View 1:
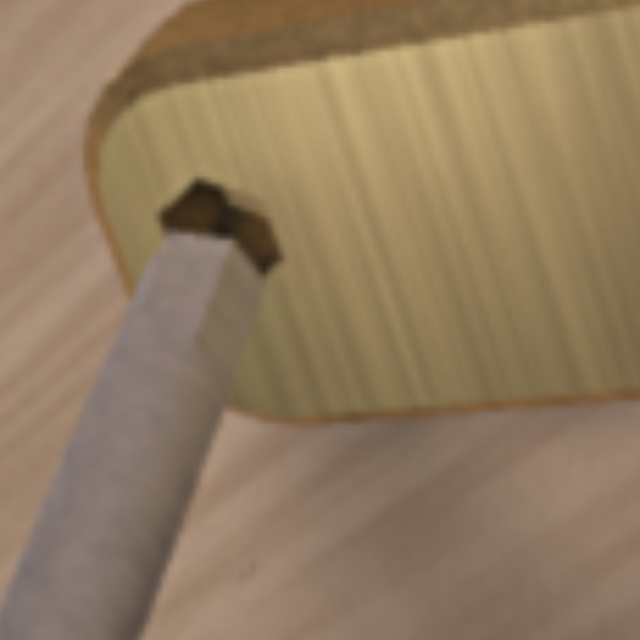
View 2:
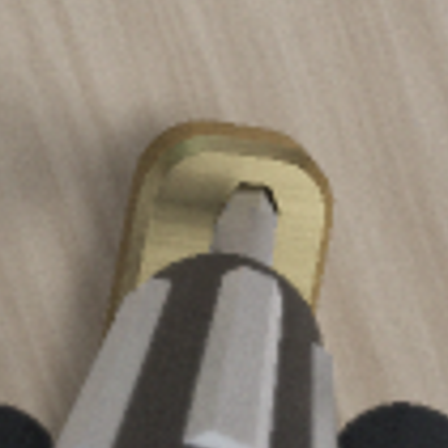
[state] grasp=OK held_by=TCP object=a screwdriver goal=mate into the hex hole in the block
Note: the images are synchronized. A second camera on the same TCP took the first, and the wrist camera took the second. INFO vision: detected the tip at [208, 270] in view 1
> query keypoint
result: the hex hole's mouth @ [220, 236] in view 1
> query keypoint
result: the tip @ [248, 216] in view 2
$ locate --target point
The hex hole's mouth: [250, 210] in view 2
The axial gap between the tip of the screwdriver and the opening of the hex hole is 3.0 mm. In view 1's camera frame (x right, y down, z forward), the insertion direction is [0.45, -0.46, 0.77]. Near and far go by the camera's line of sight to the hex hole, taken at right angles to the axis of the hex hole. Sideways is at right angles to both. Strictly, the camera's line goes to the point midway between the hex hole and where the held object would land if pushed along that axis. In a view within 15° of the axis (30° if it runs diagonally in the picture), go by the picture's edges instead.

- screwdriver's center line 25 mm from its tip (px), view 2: [237, 270]
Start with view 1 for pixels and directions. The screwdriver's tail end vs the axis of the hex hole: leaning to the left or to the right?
right
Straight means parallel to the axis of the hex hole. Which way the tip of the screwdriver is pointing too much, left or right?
It points too much to the left.
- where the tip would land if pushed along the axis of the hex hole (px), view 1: [223, 247]
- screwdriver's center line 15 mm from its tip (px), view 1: [142, 438]
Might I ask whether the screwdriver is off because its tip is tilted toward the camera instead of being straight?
Yes
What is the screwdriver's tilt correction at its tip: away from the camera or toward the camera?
The tip needs 10° away from the camera.
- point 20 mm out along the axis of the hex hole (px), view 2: [278, 259]
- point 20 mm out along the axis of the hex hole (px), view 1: [105, 397]
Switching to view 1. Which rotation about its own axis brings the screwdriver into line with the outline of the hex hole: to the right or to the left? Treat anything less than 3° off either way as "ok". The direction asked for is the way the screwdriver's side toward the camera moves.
right
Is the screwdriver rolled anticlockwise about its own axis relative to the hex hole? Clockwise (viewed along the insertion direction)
yes
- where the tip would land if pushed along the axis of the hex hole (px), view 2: [245, 209]
